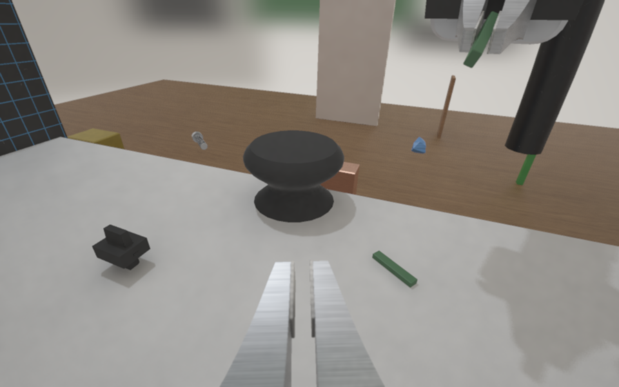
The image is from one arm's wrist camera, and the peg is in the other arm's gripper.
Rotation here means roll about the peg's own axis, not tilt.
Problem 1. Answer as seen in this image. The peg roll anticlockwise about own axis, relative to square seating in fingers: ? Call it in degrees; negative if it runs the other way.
-22

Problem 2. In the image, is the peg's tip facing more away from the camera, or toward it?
Toward
